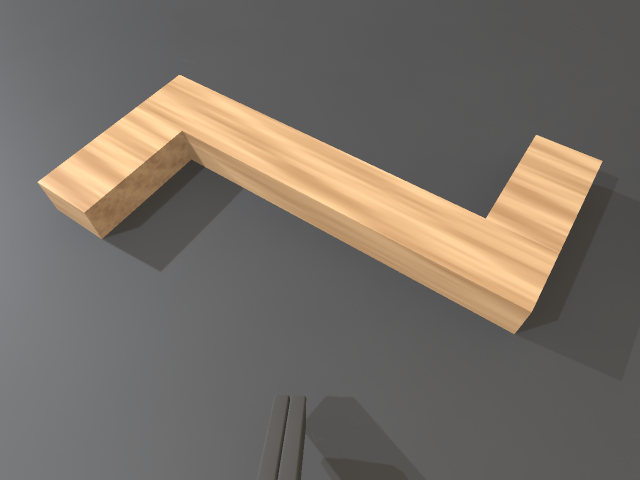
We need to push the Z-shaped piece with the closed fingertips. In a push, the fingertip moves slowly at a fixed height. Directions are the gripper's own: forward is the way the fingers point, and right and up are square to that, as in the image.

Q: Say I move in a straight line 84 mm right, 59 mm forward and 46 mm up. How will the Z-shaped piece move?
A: It slides, and turns counterclockwise by about 25° (seen from above).

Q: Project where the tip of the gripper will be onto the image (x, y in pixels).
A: (554, 193)

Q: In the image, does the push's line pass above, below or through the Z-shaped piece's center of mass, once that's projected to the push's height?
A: Below it
